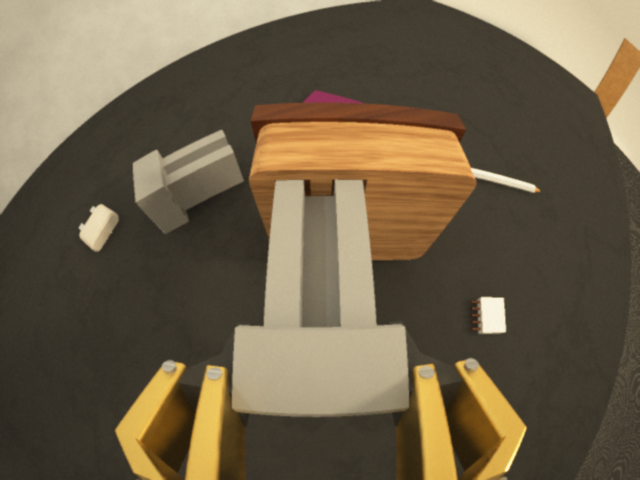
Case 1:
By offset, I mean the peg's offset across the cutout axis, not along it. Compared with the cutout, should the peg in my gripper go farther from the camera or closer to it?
It should go farther from the camera.
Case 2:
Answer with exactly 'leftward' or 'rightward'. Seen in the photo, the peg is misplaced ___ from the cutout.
leftward
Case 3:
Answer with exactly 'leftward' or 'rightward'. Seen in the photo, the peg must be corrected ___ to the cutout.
rightward
